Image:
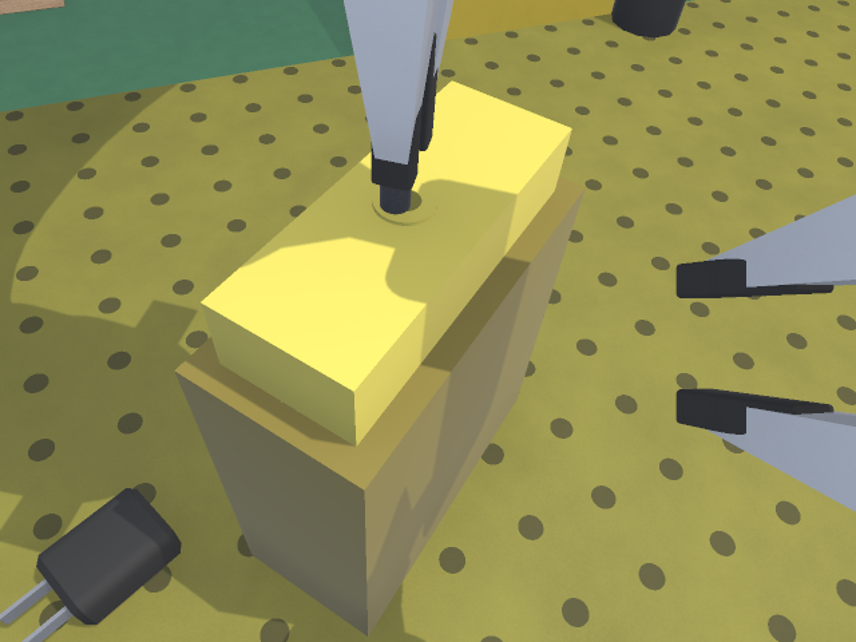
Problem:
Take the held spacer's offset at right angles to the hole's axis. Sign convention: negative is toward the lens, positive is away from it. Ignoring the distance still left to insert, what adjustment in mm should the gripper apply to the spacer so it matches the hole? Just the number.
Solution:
2.7

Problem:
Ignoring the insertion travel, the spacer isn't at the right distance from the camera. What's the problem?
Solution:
It's too close to the camera.

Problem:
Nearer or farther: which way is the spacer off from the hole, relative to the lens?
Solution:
Nearer

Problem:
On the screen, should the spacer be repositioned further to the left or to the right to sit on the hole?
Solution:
It should be repositioned further to the right.

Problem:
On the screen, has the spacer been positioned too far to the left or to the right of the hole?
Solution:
It has been positioned too far to the left.
